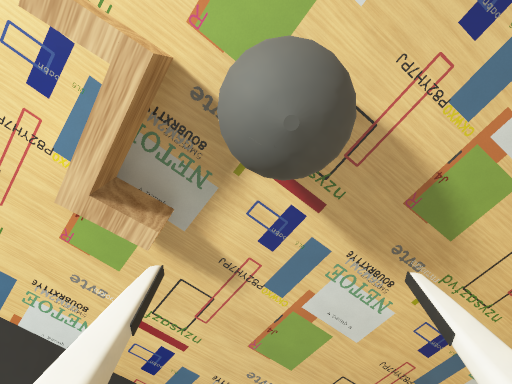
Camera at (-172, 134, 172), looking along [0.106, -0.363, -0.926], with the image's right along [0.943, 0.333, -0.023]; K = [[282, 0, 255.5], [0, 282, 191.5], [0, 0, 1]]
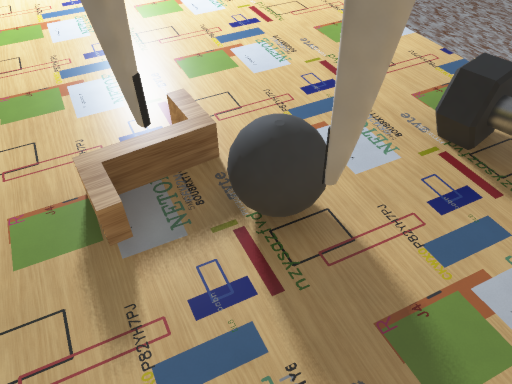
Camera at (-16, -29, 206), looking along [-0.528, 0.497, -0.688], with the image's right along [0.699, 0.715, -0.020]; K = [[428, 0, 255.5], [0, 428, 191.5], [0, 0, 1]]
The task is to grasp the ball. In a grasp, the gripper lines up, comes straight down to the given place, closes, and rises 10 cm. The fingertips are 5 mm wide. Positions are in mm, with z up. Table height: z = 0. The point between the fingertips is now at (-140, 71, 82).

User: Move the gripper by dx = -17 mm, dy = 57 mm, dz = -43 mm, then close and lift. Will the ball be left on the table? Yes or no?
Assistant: No

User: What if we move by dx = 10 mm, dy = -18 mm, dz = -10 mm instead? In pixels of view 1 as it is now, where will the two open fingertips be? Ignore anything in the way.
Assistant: (183, 292) and (393, 298)

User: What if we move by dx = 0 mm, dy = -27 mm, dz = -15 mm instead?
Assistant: (161, 293) and (360, 298)
